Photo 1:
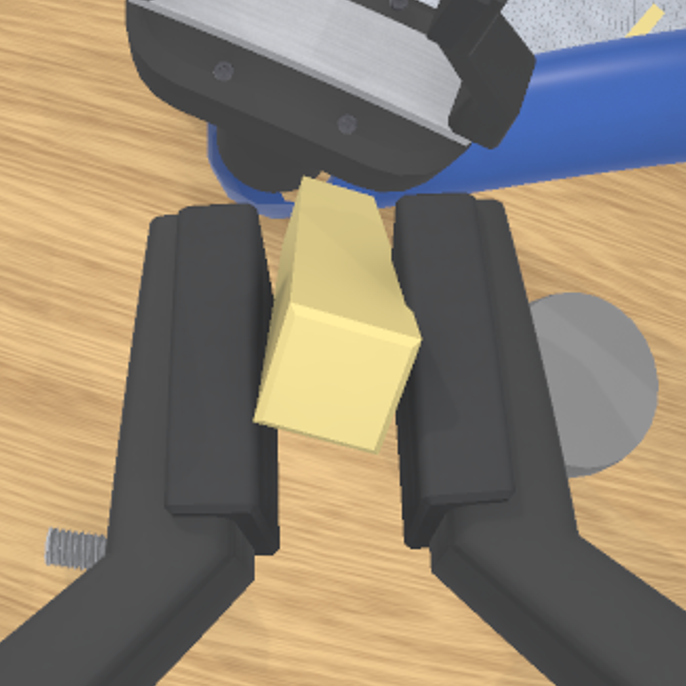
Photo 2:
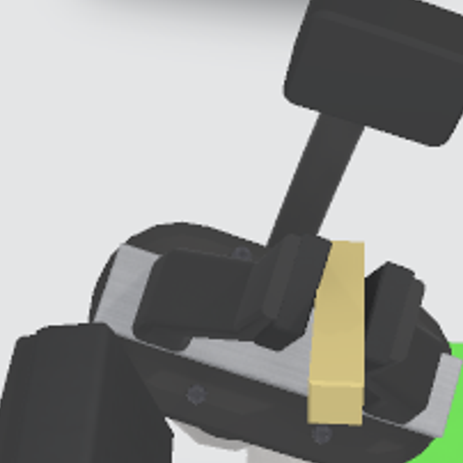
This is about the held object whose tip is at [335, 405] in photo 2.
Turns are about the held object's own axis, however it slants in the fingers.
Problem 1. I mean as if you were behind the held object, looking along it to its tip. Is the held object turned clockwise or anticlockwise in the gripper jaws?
Clockwise
